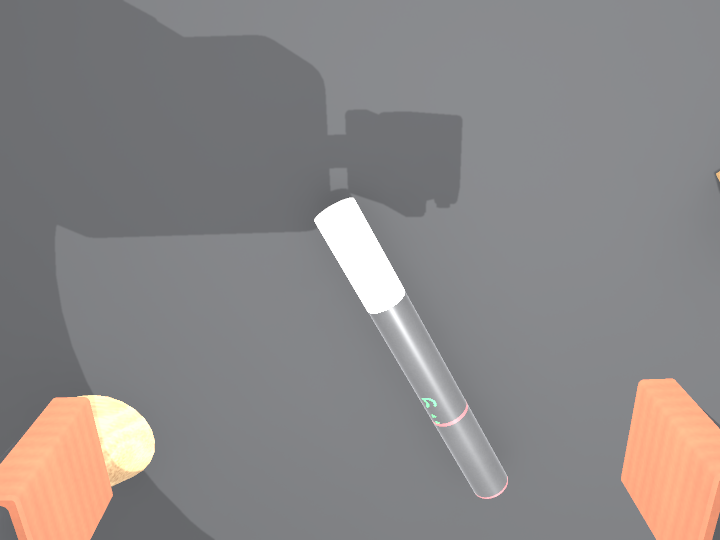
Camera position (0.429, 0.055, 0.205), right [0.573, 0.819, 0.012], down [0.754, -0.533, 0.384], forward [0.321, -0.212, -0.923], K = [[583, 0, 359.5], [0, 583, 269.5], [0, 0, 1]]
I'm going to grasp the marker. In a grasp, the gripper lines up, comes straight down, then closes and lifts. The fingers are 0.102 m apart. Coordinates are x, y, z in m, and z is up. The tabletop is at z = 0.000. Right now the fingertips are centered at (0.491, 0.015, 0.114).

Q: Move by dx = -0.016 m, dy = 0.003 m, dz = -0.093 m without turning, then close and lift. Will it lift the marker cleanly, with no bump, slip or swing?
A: No.

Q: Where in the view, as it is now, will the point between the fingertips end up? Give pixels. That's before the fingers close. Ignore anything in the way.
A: (340, 220)

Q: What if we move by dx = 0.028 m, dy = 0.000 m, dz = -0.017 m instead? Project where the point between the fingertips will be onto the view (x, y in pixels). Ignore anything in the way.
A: (432, 470)

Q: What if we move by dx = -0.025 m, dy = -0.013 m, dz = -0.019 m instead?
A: (247, 332)

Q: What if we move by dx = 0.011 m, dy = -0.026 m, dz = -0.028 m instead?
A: (303, 441)

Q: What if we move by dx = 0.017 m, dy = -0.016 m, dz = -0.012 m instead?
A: (348, 486)

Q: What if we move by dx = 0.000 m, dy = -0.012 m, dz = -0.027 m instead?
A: (322, 389)

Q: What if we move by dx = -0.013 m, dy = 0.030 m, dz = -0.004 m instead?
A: (462, 300)
